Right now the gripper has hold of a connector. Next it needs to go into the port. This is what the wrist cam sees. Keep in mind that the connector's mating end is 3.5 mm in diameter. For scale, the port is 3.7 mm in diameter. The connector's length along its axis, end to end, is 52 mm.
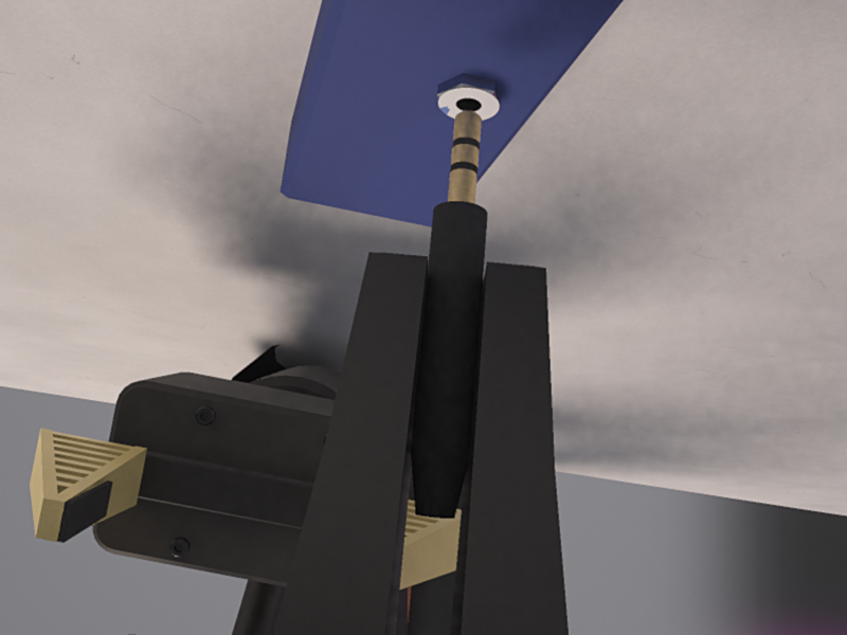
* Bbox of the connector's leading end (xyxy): [459, 110, 477, 120]
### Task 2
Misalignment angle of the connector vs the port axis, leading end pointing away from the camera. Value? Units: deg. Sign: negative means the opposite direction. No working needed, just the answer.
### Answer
0
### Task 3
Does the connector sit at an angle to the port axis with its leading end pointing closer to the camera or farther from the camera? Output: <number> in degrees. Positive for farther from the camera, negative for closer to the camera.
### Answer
0
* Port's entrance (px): (468, 104)
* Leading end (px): (468, 115)
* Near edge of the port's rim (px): (469, 97)
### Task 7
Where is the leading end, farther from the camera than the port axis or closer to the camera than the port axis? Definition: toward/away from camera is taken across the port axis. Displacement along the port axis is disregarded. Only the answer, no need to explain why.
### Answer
Closer
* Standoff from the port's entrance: 6.6 mm
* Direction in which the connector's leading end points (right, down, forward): [0.09, -0.96, 0.28]
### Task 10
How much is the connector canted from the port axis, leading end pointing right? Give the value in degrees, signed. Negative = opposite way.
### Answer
0
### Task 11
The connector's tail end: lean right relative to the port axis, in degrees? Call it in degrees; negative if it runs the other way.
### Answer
0
